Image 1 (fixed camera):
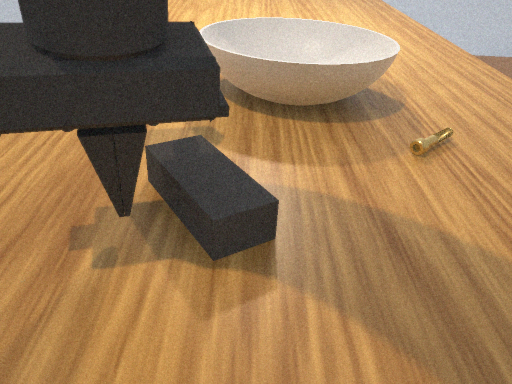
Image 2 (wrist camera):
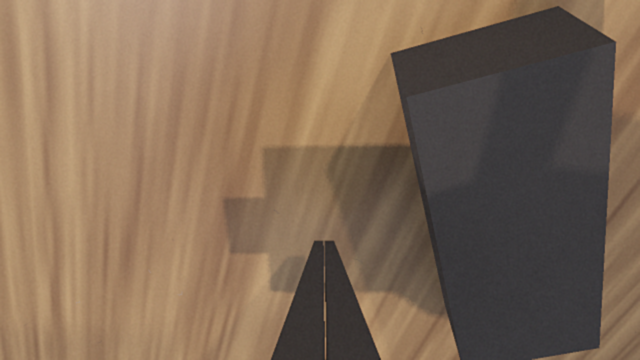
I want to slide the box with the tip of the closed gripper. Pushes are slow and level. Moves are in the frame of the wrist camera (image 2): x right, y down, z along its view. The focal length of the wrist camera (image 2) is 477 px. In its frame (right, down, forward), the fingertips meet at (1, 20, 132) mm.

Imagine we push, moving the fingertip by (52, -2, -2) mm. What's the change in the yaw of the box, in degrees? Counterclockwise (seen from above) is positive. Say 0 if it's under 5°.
23

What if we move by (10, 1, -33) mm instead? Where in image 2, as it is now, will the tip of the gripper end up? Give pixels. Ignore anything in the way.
(372, 279)
